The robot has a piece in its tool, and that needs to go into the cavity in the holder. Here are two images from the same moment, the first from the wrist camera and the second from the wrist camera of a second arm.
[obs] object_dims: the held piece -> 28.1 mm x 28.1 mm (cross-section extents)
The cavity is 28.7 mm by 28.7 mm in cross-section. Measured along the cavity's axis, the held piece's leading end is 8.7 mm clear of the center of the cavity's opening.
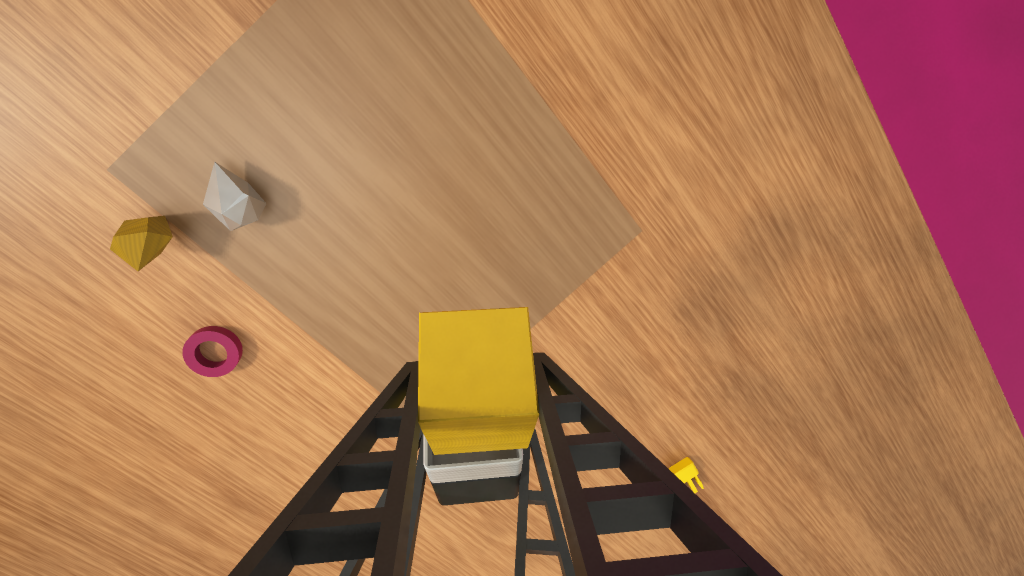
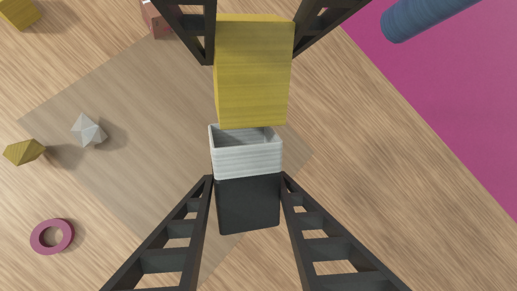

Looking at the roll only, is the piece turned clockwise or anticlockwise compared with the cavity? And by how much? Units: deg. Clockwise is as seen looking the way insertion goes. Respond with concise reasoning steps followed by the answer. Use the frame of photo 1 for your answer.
Across its leading end, its midline runs from [435, 408] to [522, 402]
Matched to the cavity, that would run from [435, 409] to [522, 402]
So it's rolled about 1° clockwise
=> clockwise, 1 degree
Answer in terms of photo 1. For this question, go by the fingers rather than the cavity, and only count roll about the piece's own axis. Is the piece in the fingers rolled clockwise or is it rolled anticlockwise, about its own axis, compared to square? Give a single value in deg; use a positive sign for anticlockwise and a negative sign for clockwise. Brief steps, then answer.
Across its leading end, its midline runs from [435, 408] to [522, 402]
Square in the fingers, that would run from [435, 409] to [522, 402]
So it's rolled about 1° clockwise
=> -1
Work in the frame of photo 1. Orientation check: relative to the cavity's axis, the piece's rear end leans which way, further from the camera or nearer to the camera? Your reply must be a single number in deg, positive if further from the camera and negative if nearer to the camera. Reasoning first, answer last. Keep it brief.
If it were straight, the piece would be seen about 23° from end-on
It's seen about 15° from end-on
Its rear end leans 23 - 15 = 8° nearer to the camera, so its leading end points further from the camera
=> -8
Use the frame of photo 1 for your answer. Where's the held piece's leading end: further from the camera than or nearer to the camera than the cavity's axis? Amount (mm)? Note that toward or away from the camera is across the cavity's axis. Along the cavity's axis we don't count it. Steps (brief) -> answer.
Photo 1: leading end at [479, 405], cavity at [471, 417]
Photo 2: leading end at [247, 114], cavity at [242, 132]
Let g be the gap along the axis, d the offset away from photo 1's camera, and s the offset to the right in photo 1
s ≈ 2.8 mm
In photo 1 it looks 3.2 mm out along the axis: 0.37 g + 0.93 d - 0.02 s = 3.2
In photo 2 it looks 8.3 mm out along the axis: 0.93 g + 0.37 d + 0.08 s = 8.3
Solving: g = 8.7 mm, d = 0.1 mm
=> further, 0.1 mm
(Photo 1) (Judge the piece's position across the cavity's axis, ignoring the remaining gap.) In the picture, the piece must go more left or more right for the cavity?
More left
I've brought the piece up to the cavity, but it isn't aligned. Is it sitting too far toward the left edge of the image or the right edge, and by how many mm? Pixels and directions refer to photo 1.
The right edge, 2.8 mm
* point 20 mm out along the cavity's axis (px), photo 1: [468, 392]
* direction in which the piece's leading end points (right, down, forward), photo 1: [-0.04, 0.48, 0.88]
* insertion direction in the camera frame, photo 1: [-0.02, 0.58, 0.81]
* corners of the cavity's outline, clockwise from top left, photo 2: [210, 124], [264, 119], [280, 141], [214, 147]
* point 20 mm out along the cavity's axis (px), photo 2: [241, 90]
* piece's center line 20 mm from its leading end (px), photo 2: [248, 71]
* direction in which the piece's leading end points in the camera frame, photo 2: [-0.03, 0.85, 0.53]
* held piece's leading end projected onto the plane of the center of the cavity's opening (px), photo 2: [248, 131]
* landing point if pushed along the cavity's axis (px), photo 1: [480, 416]
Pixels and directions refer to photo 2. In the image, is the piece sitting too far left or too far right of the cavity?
Right
